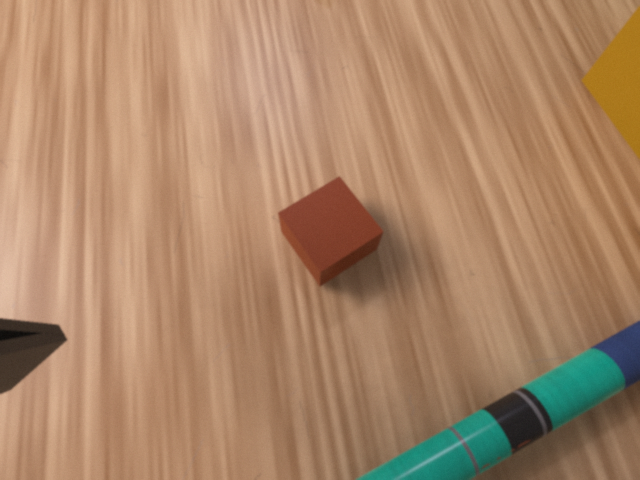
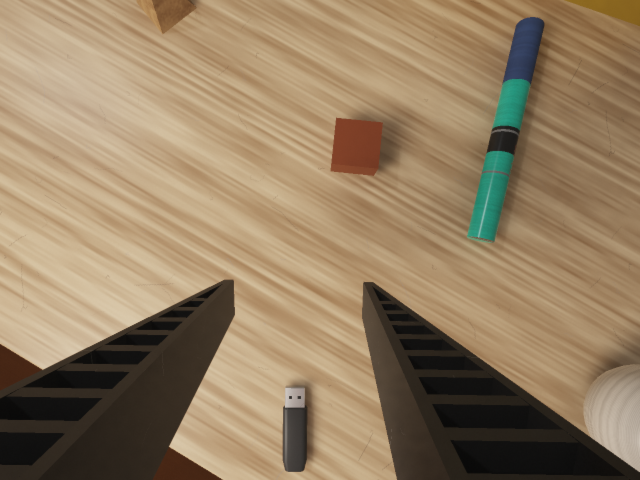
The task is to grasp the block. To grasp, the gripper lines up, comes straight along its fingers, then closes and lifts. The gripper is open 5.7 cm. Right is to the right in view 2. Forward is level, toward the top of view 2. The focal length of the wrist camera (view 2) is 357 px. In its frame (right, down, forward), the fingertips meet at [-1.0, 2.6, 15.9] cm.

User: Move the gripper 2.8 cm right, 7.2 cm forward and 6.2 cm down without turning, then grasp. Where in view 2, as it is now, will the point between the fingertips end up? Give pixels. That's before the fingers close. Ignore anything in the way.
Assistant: [349, 171]

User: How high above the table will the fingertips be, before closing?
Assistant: 0.6 cm

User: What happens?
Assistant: It's held firmly, and lifts cleanly.
